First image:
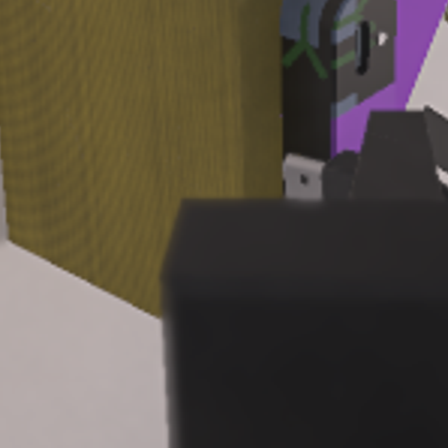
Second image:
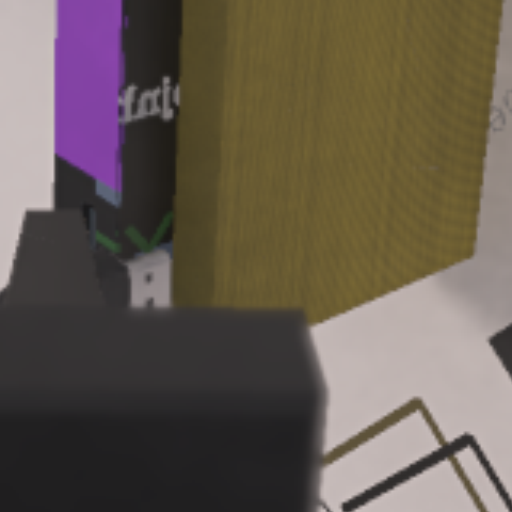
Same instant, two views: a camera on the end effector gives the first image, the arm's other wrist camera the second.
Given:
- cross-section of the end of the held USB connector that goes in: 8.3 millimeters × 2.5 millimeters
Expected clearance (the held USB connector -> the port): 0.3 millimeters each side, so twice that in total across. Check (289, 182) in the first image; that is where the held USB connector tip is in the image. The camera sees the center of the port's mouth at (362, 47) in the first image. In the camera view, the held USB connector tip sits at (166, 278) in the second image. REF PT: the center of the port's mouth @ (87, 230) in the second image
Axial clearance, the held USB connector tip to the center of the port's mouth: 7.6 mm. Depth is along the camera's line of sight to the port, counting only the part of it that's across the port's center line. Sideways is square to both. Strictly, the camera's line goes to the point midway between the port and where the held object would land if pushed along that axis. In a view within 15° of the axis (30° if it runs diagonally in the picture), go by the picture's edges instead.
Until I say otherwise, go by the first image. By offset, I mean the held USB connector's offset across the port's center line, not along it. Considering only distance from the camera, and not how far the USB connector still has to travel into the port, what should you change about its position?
Move it farther from the camera

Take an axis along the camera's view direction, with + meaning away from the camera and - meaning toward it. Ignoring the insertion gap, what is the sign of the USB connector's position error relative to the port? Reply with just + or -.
-

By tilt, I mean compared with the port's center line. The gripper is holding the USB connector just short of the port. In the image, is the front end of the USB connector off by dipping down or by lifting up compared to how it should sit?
down

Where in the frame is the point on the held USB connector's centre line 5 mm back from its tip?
(321, 190)

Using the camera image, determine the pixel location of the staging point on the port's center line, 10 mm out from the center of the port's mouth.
(417, 65)

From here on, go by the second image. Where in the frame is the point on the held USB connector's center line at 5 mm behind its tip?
(132, 289)

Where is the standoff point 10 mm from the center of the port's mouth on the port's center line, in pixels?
(30, 250)

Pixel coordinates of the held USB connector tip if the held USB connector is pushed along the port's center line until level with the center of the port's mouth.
(212, 260)

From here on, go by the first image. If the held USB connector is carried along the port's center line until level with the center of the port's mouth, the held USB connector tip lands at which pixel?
(246, 164)
